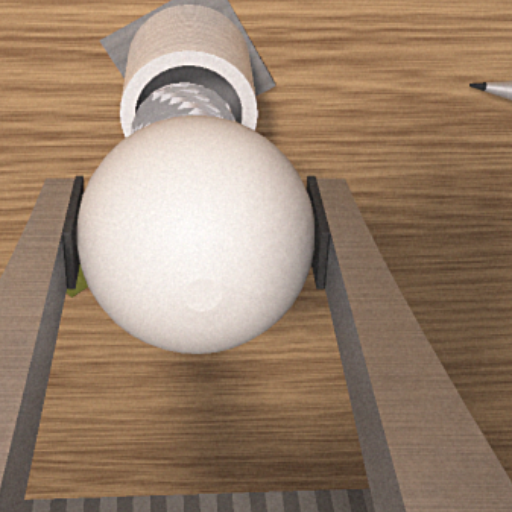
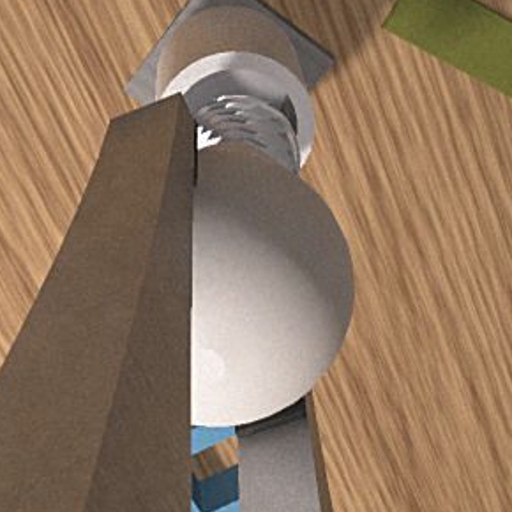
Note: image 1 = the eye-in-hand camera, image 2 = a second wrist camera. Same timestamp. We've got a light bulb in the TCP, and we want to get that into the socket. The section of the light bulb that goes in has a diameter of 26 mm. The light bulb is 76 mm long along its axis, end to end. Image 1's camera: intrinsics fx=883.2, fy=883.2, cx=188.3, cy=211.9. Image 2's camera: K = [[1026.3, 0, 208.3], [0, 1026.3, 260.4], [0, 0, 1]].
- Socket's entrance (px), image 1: [188, 115]
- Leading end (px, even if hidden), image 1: [183, 131]
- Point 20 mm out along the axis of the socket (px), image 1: [188, 153]
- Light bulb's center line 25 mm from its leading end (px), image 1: [188, 172]
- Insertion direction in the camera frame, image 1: [0.00, -0.53, 0.85]
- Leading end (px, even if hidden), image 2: [238, 152]
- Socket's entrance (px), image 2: [234, 129]
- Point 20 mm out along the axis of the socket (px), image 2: [239, 168]
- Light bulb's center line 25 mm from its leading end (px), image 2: [229, 206]
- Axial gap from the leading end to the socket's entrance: 9.2 mm
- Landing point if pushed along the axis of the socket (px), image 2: [236, 134]
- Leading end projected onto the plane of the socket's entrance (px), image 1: [183, 115]

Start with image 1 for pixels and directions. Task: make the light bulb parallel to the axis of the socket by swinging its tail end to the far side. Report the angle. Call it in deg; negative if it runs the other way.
6

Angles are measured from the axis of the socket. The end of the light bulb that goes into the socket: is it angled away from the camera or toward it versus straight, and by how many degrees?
Away from the camera, 6°

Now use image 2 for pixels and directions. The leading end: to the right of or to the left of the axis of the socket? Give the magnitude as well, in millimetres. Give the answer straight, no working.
0.2 mm right

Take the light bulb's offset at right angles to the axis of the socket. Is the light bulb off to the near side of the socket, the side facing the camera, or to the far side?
far

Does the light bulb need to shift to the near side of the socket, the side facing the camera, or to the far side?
near
